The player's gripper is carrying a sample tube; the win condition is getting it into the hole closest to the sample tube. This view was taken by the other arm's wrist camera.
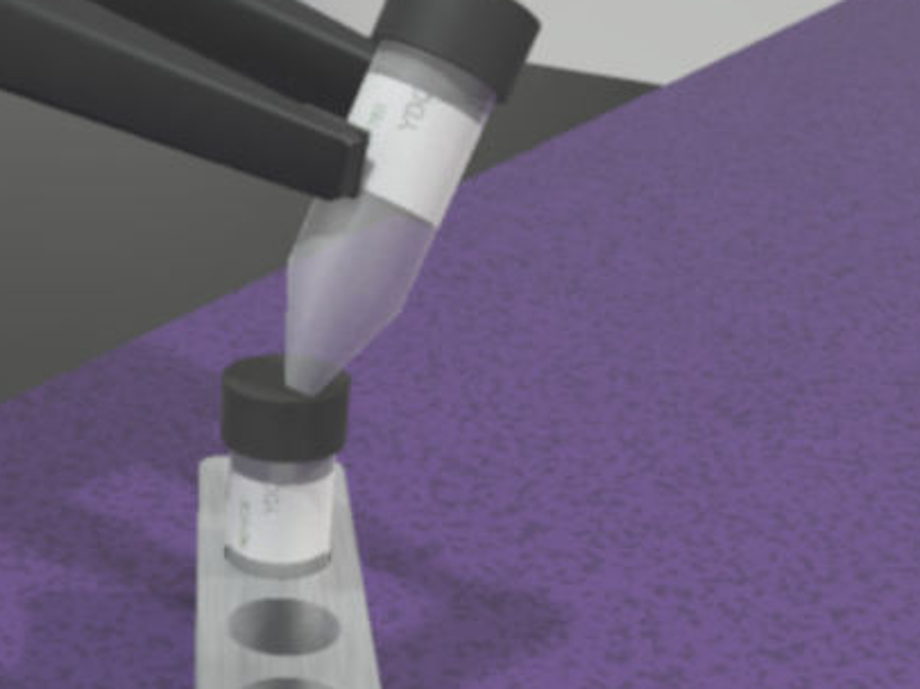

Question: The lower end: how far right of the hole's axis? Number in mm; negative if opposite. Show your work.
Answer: Lower end at x=298, y=390, hole at x=283, y=626
Gap along the axis ≈ 52.7 mm
Pushed straight in, it lands at x=285, y=625
Its miss has a component of 2.4 px right
Scale that way ≈ 4.66 px/mm
Offset = 2.4 / 4.66 = 0.5 mm
So: 0.5
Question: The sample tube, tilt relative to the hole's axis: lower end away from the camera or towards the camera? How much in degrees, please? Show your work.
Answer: If it were straight, the sample tube would be seen about 68° from end-on
It's seen about 88° from end-on
Its back end leans 88 - 68 = 20° away from the camera, so its lower end points towards the camera
So: 20° towards
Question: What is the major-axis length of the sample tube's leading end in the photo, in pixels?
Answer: 30
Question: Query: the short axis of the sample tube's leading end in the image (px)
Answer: 1
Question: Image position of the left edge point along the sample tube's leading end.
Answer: x=285, y=384
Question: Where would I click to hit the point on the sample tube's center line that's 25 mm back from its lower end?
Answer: x=352, y=266
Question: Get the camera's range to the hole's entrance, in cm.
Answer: 34.1 cm
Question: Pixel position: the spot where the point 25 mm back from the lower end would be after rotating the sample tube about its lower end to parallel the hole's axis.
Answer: x=306, y=261
